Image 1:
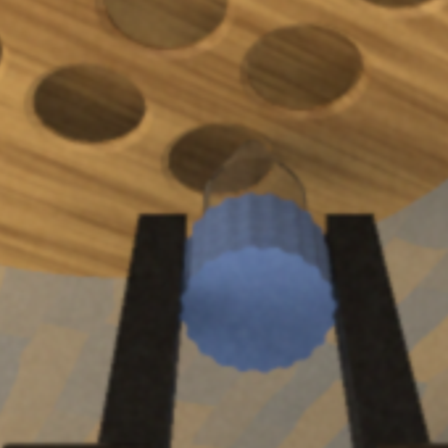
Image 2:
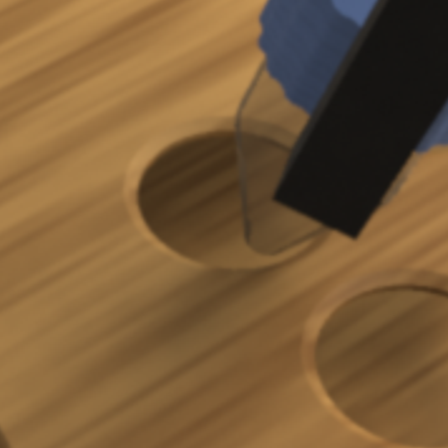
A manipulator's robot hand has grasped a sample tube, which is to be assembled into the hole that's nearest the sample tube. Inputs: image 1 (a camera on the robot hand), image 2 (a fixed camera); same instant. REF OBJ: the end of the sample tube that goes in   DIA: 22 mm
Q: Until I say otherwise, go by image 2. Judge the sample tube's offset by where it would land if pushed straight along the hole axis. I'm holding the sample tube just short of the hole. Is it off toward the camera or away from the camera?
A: It's off toward the camera.
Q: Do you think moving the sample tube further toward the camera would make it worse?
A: Yes
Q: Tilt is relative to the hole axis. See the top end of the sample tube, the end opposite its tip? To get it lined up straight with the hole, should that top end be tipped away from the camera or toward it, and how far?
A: Away from the camera, 2.8 degrees.
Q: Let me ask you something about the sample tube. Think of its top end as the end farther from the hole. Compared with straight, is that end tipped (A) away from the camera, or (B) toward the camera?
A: B
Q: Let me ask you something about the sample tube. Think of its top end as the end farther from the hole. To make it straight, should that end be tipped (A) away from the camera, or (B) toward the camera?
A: A
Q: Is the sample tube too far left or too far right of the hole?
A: right
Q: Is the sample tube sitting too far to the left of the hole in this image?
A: No
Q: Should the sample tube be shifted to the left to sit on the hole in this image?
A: Yes
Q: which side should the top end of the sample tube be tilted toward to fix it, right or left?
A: left
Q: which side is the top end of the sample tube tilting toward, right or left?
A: right
